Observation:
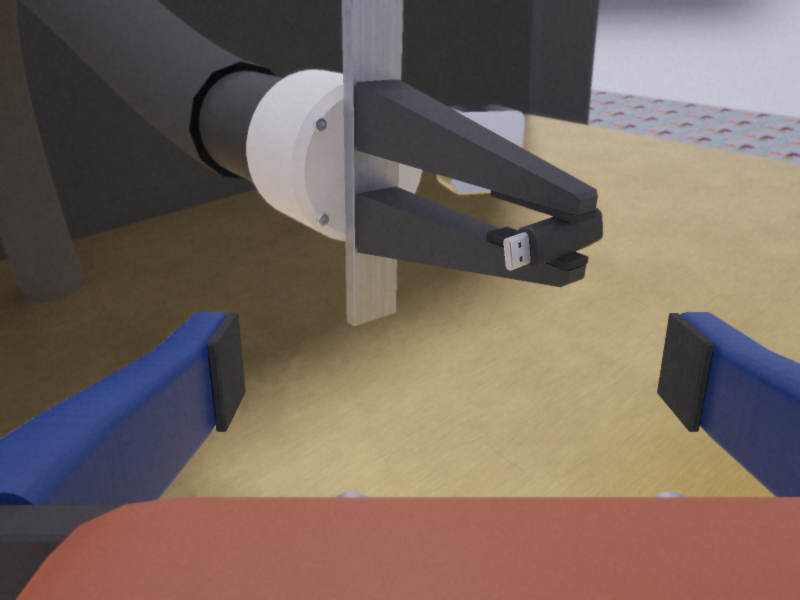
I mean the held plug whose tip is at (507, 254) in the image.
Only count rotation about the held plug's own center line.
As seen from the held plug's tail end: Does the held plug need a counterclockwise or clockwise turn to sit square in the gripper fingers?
Counterclockwise
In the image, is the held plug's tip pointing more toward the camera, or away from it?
Toward
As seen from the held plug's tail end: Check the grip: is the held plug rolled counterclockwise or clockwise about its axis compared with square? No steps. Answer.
Clockwise
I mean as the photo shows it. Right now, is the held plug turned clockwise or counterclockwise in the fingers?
Counterclockwise
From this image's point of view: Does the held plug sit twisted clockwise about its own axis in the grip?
No
